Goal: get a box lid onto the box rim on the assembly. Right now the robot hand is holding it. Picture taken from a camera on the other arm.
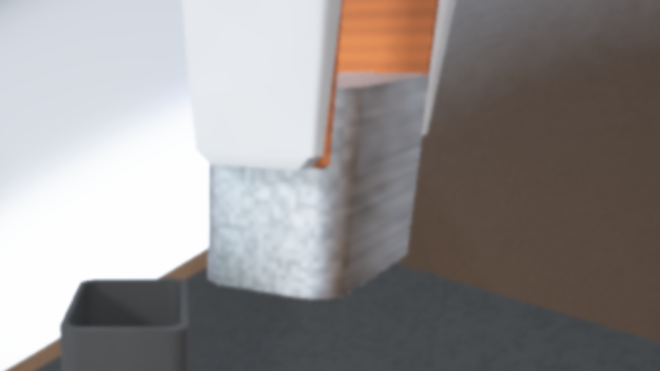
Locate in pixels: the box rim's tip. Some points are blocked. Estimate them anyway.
(128, 301)
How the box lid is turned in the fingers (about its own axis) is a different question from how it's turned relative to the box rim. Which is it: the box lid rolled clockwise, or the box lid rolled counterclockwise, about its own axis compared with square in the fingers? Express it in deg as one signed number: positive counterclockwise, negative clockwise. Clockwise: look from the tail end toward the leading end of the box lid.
0.0
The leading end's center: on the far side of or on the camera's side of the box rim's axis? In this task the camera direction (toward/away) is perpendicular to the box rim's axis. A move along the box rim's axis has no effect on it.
far side
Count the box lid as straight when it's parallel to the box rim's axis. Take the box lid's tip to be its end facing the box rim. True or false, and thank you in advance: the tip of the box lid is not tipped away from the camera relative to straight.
False
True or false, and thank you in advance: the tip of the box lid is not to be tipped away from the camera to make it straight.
True
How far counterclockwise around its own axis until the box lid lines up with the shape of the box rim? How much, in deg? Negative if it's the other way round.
32.9
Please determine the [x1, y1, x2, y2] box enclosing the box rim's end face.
[55, 278, 188, 330]
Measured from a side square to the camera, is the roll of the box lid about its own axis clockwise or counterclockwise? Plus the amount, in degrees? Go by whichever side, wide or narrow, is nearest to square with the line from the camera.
clockwise, 23.6°
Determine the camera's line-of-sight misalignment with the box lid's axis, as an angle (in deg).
75.2°
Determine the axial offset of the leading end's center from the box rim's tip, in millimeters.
2.6 mm
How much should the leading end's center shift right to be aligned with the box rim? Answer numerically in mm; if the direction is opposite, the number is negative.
-25.9
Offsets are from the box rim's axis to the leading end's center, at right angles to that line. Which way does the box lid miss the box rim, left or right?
right
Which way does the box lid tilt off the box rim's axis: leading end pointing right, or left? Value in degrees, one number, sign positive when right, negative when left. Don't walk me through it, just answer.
0.8
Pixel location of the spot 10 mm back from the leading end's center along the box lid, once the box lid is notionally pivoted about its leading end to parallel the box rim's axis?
(316, 194)
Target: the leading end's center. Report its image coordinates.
(311, 266)
